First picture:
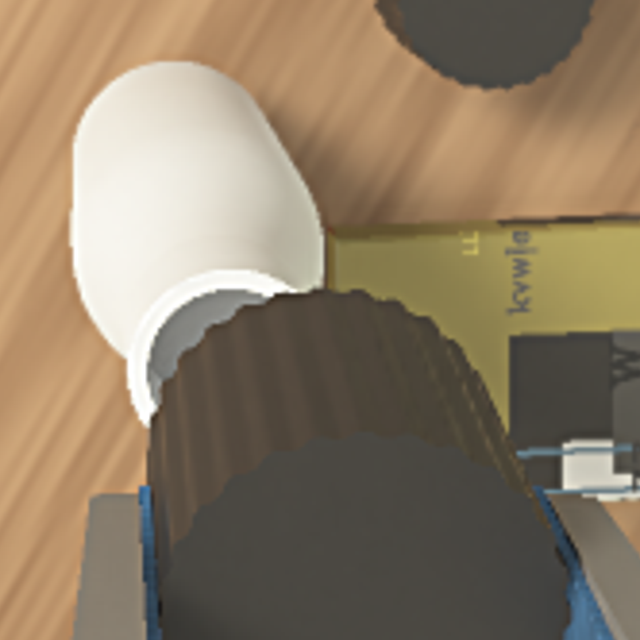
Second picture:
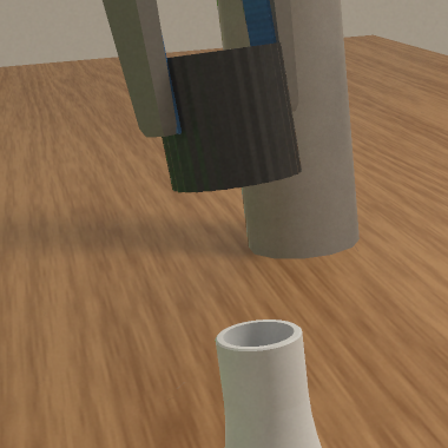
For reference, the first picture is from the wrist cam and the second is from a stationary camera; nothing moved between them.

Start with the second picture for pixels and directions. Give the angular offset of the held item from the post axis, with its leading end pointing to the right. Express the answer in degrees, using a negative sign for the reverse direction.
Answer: 4

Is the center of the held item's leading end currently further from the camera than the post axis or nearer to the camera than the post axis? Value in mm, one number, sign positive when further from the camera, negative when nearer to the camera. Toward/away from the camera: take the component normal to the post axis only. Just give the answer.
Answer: -5.9

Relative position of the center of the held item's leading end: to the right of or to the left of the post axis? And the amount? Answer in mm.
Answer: Left, 0.5 mm

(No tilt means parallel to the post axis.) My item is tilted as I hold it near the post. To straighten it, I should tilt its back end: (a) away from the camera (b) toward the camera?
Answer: b

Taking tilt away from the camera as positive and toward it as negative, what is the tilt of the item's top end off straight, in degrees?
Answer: +6°
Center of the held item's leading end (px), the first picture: [320, 450]
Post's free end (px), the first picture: [231, 370]
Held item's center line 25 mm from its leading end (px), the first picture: [361, 616]
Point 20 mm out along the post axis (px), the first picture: [249, 436]
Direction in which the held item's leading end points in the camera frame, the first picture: [0.00, -0.29, 0.96]
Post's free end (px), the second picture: [258, 333]
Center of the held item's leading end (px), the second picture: [237, 180]
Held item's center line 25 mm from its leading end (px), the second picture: [214, 55]
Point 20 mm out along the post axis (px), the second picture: [248, 248]
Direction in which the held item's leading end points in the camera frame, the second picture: [0.13, 0.93, 0.34]
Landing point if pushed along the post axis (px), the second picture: [257, 343]
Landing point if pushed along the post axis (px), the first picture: [274, 327]
